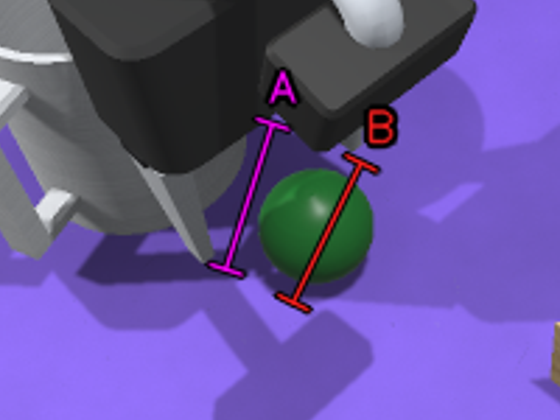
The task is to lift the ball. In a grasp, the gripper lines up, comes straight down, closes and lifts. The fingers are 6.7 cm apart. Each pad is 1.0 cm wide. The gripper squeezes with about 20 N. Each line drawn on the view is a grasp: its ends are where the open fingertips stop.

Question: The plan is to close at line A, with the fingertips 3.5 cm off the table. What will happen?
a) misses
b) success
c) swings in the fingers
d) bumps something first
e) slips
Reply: a
